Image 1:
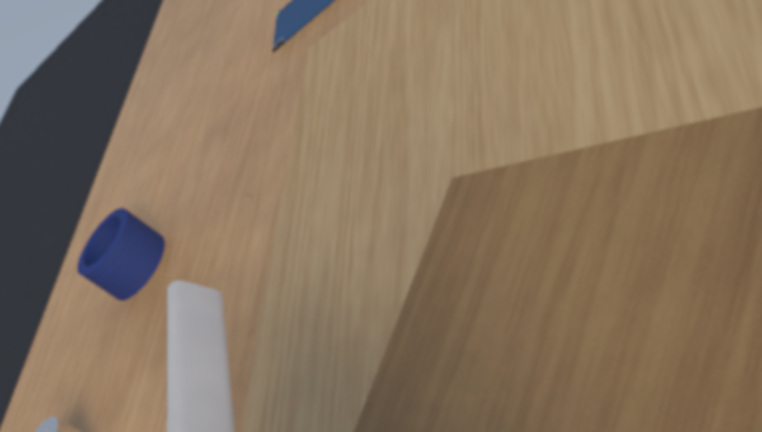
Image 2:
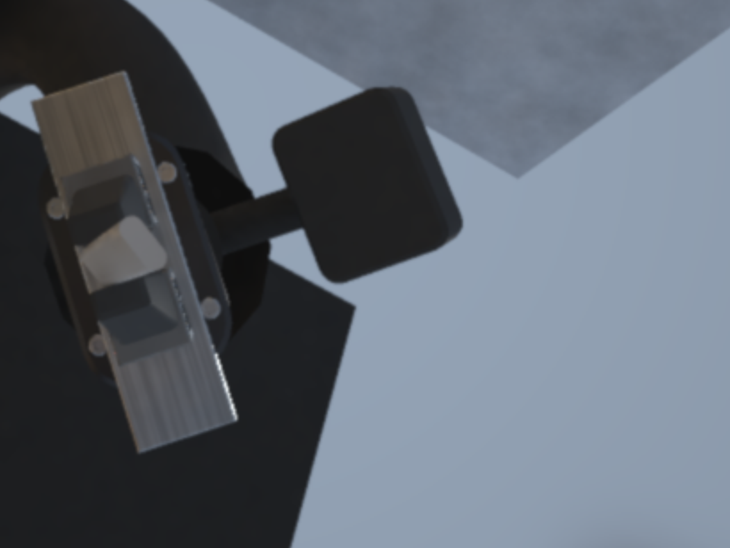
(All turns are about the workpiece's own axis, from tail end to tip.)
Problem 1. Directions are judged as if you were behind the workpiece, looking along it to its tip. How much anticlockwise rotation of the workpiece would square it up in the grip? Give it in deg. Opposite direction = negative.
21
